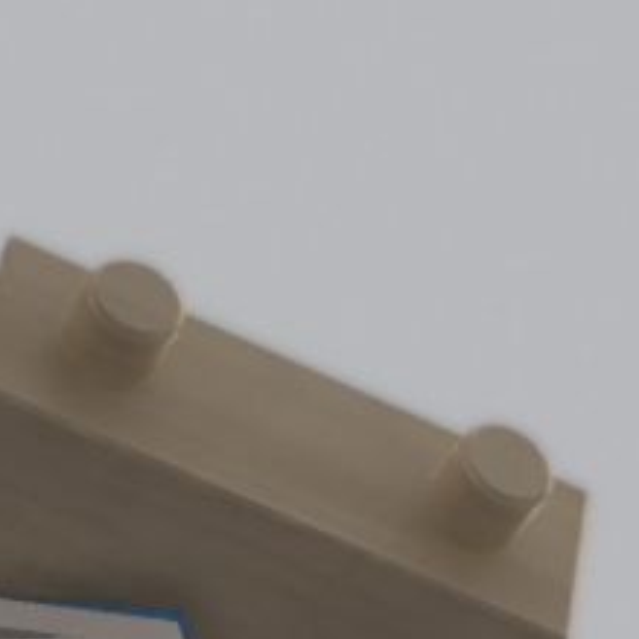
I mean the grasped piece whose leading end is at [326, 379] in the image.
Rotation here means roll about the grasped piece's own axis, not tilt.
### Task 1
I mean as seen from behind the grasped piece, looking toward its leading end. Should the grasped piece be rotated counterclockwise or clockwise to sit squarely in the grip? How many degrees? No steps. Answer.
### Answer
7.8 degrees counterclockwise

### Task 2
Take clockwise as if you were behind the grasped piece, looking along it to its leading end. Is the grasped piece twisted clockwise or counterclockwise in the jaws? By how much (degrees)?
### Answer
7.8 degrees clockwise

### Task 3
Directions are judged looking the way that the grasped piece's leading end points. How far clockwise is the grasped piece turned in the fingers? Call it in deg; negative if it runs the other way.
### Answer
7.8
